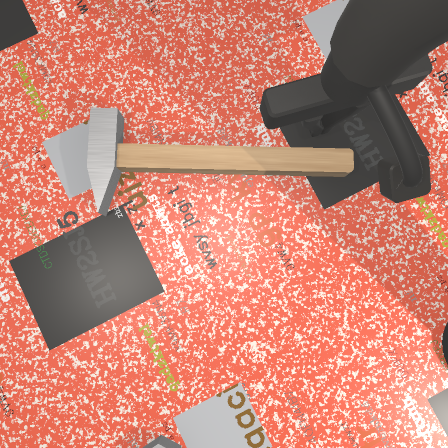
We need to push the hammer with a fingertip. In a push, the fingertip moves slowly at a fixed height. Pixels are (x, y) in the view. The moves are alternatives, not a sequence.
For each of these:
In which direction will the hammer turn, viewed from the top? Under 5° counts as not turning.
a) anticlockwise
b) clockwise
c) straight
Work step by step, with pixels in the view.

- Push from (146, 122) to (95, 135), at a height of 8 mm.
Center of mass: (122, 154)
Looking along the push, its line passes 29 mm right of the center of mass.
Pushing on the right turns it counterclockwise.
Answer: a

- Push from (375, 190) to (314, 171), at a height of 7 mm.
Center of mass: (122, 154)
Looking along the push, its line passes 45 mm right of the center of mass.
The fingertip meets that side 74° from head-on, so it slides along it, and the force ends up near the center of mass.
Answer: c

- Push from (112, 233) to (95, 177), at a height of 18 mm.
Center of mass: (122, 154)
Looking along the push, its line passes 33 mm left of the center of mass.
Pushing on the left turns it clockwise.
Answer: b

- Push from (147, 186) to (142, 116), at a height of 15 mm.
Center of mass: (122, 154)
Looking along the push, its line passes 23 mm right of the center of mass.
Pushing on the right turns it counterclockwise.
Answer: a

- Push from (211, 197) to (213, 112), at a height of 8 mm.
Center of mass: (122, 154)
Looking along the push, its line passes 93 mm right of the center of mass.
Pushing on the right turns it counterclockwise.
Answer: a
